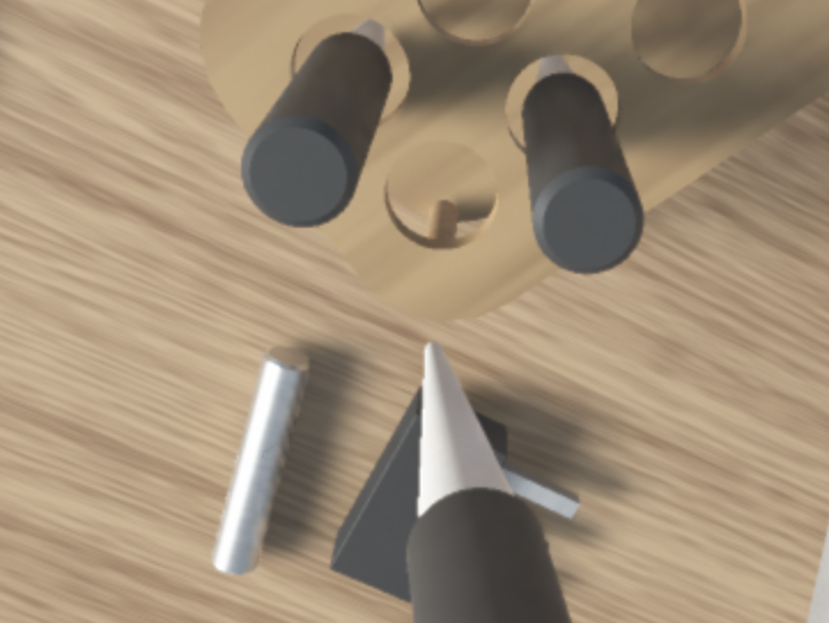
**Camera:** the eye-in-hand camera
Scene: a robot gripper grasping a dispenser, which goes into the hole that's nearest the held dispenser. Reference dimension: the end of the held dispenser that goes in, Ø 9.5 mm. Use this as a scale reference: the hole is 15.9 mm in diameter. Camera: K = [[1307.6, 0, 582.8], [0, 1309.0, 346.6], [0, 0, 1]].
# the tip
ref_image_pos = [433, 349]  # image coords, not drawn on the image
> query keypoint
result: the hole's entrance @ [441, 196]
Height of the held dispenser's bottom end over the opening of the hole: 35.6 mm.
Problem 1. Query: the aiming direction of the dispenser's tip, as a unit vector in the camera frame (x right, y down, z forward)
[-0.18, -0.34, 0.92]

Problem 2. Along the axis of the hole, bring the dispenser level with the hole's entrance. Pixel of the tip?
[443, 252]

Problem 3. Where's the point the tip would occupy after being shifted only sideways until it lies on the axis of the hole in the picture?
[430, 282]

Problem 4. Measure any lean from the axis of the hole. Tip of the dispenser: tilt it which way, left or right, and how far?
6.0° to the right

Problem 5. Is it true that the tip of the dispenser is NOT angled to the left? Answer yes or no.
no

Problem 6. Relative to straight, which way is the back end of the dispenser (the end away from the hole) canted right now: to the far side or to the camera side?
Camera side

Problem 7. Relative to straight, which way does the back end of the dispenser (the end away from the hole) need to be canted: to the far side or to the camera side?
Far side

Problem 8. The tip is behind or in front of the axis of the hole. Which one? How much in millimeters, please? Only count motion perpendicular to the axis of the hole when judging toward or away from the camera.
8 mm behind

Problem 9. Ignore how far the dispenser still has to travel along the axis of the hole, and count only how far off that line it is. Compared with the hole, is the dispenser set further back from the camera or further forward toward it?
Further back

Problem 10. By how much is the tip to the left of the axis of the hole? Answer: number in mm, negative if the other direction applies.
-1
